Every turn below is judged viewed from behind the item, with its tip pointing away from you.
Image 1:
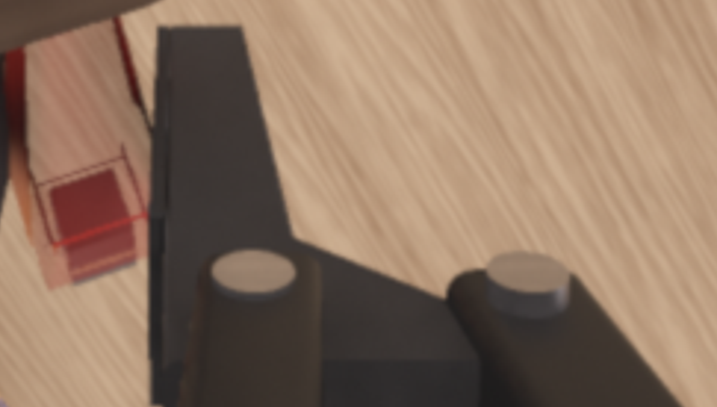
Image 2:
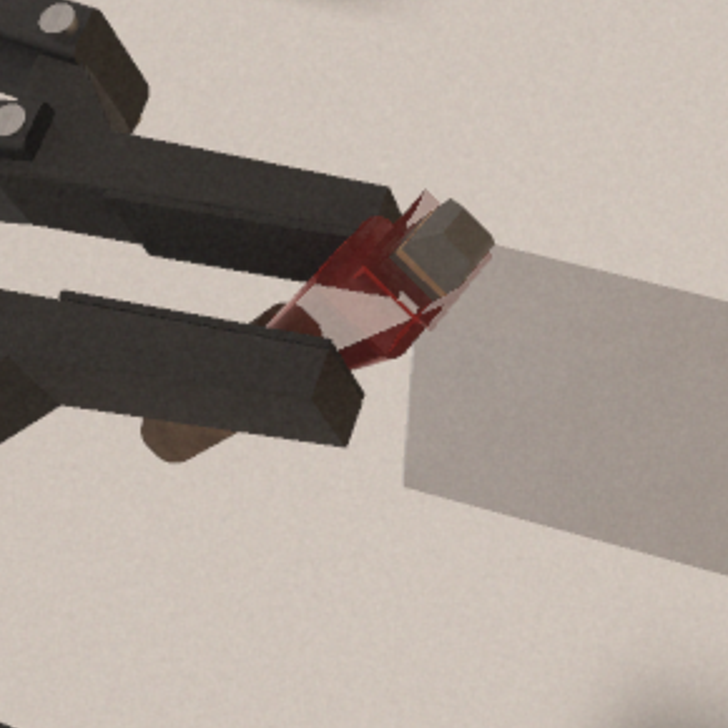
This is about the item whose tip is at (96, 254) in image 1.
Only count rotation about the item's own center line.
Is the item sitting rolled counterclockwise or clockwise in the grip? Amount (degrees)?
counterclockwise, 19 degrees
